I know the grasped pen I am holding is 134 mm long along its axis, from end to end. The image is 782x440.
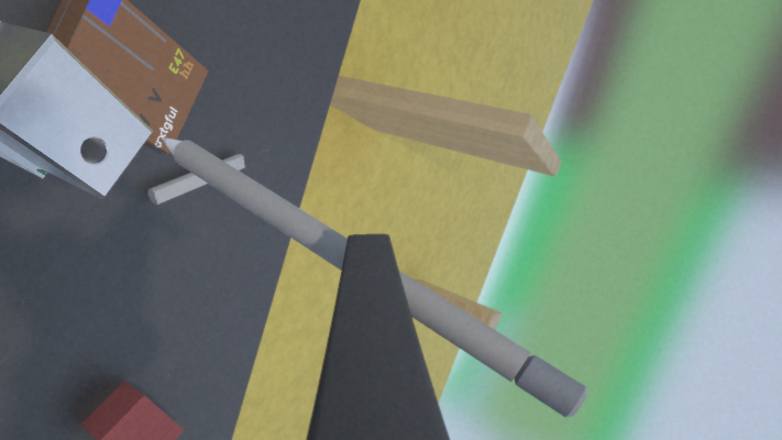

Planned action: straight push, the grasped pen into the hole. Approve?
No. Swing the grasped pen's tail end 9° up in the image and 6° closer to the camera, pivoting on its leading end. Shift the grasped pen 12 mm down in the image and 2 mm farther from the camera. Then guide it straight in.
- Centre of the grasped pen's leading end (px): (163, 138)
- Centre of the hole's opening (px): (94, 151)
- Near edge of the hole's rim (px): (82, 146)
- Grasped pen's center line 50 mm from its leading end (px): (283, 215)
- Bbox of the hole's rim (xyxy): [81, 138, 107, 164]
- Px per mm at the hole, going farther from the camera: 3.0
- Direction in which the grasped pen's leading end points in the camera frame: [-0.78, -0.52, 0.34]
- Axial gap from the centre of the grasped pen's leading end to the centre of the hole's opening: 34 mm
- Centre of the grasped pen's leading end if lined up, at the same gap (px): (155, 176)
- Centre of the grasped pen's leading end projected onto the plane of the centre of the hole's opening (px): (100, 116)
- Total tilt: 11°
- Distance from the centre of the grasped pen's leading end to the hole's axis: 12 mm
